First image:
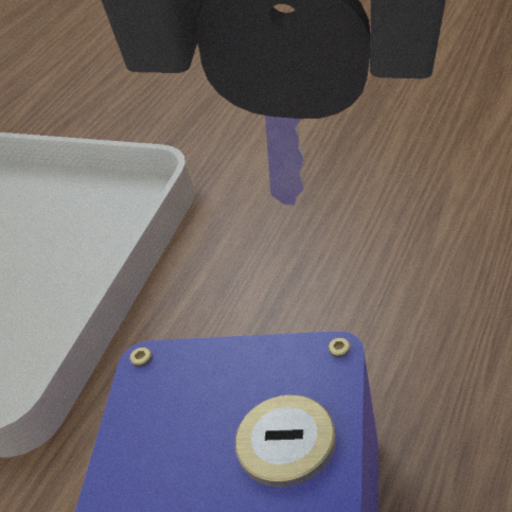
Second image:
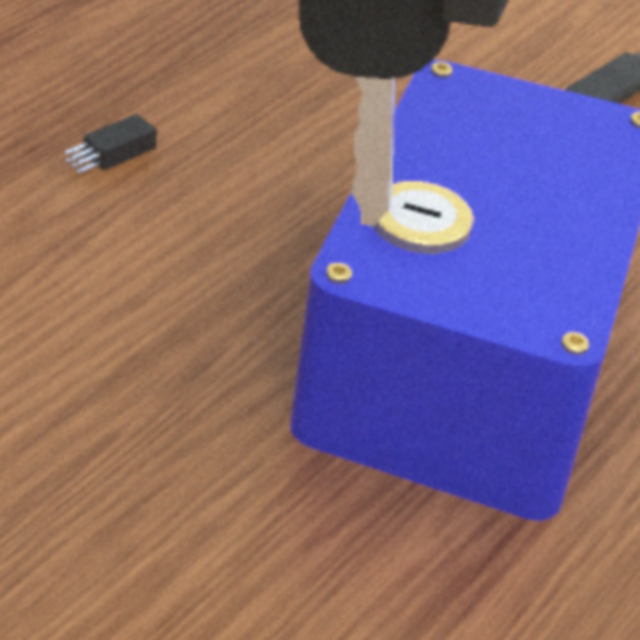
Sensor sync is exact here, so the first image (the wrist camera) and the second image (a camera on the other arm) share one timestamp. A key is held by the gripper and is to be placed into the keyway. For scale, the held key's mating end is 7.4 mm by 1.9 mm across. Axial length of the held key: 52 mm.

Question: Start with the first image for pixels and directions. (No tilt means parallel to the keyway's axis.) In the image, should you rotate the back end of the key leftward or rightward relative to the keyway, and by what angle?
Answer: Leftward, 5.4°
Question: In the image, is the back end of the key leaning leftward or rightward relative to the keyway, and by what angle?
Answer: Rightward, 5.4°
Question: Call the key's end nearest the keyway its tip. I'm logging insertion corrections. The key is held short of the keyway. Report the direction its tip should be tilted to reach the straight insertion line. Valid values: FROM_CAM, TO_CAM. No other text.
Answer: TO_CAM
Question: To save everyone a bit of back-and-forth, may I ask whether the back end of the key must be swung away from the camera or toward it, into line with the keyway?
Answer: Away
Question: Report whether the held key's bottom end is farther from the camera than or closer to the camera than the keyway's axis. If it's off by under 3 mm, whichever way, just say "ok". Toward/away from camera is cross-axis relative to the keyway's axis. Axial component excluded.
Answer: farther
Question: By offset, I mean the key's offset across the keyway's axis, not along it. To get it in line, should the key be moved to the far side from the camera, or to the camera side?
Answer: To the camera side, 39 mm.
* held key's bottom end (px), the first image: (289,201)
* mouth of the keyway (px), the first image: (284,435)
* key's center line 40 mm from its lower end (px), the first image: (285,46)
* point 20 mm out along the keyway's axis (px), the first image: (262,376)
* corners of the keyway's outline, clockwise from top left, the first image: (265,430), (303,429), (303,439), (264,440)
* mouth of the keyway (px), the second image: (422,210)
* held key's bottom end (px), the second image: (368,223)
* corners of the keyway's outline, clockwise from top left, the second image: (405,202), (443,212), (440,219), (401,208)
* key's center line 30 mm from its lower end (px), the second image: (372,54)
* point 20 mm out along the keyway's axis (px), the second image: (437,129)
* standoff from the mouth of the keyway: 25 mm
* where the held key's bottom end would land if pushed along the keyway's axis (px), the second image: (351,331)
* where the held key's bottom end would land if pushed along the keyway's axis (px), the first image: (309,286)
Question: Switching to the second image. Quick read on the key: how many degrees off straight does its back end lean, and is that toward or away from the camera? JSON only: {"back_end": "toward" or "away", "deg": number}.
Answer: {"back_end": "away", "deg": 18.2}
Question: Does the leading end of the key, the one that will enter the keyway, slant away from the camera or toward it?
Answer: toward
